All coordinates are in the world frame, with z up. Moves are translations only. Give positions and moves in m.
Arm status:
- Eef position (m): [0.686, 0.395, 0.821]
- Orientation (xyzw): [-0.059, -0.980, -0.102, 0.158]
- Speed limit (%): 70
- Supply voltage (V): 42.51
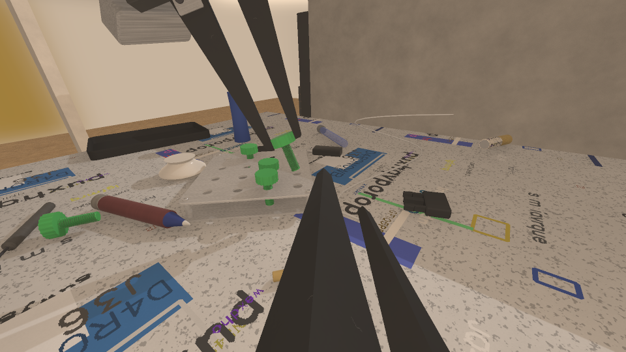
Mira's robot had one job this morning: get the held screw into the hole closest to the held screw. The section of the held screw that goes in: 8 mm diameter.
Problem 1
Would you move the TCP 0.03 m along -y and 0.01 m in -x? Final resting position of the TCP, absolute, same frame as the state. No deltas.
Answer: [0.676, 0.365, 0.821]
